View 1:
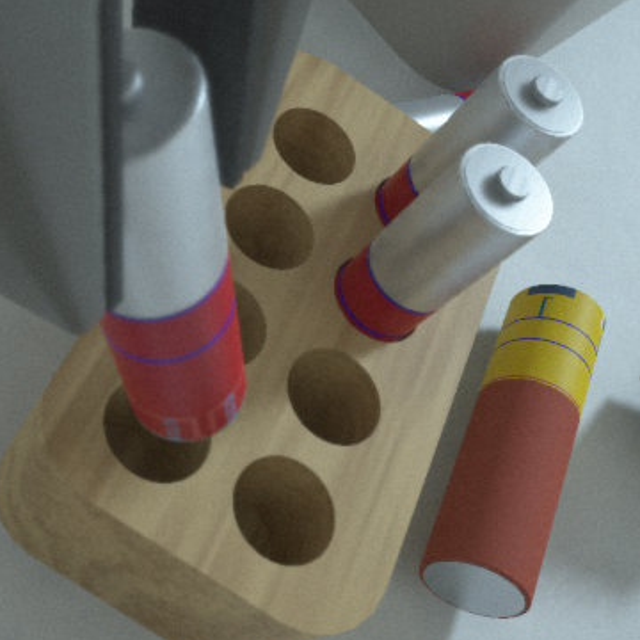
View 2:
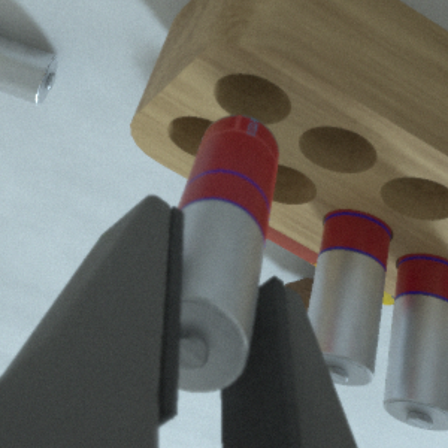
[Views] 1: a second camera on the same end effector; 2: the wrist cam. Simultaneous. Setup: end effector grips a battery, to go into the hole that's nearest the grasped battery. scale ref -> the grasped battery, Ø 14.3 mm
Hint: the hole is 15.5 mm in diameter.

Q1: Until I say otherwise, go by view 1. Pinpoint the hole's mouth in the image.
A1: (158, 428)
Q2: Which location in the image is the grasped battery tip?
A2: (187, 389)
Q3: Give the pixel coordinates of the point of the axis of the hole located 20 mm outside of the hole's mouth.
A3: (219, 367)
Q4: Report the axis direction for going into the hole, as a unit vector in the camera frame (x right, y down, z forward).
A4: [-0.32, 0.39, 0.86]
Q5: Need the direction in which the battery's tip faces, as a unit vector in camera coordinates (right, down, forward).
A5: [0.17, 0.46, 0.87]
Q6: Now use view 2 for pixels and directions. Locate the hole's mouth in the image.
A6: (251, 99)
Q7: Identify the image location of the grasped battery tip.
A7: (240, 149)
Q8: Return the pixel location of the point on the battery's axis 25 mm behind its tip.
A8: (219, 228)
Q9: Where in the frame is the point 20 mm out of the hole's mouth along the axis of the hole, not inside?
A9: (225, 189)
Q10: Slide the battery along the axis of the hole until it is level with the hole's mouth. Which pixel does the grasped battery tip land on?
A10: (254, 98)
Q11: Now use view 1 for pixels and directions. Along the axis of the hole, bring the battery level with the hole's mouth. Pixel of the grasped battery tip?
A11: (154, 423)
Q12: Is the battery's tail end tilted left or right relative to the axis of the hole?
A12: left
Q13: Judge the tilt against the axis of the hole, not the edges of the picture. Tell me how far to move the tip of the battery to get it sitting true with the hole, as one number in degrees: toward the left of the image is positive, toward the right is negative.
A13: 29°
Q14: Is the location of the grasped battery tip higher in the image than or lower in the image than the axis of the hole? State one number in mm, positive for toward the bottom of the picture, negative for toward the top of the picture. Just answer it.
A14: -0.5
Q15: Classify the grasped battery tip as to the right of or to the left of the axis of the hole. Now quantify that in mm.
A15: 0.6 mm left
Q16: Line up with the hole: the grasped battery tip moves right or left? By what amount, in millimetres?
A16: 0.6 mm right
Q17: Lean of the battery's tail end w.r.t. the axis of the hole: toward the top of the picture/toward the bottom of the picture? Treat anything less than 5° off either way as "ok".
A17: ok
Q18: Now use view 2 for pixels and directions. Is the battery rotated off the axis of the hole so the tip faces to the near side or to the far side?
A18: far side
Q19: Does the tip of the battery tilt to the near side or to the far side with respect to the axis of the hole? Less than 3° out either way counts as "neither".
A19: far side
